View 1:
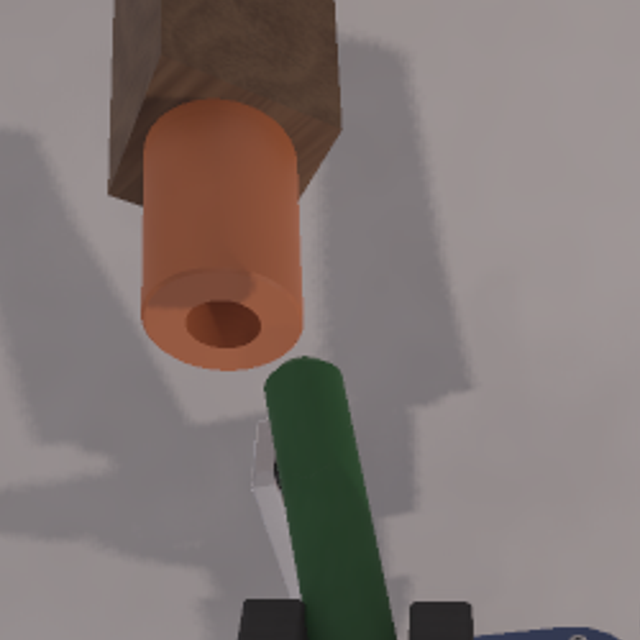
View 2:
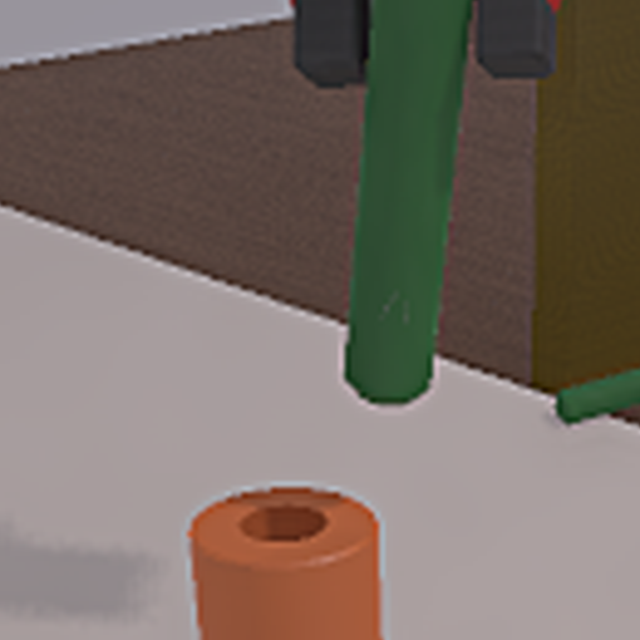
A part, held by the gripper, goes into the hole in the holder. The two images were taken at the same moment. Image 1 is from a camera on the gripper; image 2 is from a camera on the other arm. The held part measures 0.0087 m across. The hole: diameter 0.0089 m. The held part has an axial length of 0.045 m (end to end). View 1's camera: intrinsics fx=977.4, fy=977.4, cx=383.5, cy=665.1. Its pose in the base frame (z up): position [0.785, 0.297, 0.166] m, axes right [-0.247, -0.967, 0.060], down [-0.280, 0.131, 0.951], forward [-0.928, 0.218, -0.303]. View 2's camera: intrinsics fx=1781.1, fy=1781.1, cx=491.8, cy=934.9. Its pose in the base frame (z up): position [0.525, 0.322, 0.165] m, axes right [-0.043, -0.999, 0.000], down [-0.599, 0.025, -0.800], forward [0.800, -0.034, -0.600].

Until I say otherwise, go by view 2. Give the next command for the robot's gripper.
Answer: Tilt the part's rear end 7° left, pivoting on its tip. Shift the part 11 mm left and 3 mm to the near side. Then push it straight in.
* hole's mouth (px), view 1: (223, 325)
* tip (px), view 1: (301, 372)
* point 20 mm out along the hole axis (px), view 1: (225, 475)
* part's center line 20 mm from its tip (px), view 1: (332, 536)
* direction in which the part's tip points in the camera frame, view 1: [-0.19, -0.93, 0.31]
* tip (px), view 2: (385, 395)
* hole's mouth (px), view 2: (283, 523)
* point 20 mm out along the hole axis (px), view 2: (268, 323)
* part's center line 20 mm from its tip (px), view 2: (405, 184)
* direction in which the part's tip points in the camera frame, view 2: [-0.13, 0.78, 0.61]
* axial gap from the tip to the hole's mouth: 12 mm
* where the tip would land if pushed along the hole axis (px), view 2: (389, 505)
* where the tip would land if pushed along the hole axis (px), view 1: (297, 284)
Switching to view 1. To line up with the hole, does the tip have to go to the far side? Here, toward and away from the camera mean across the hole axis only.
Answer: yes
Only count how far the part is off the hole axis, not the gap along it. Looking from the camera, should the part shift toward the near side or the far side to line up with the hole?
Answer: Far side
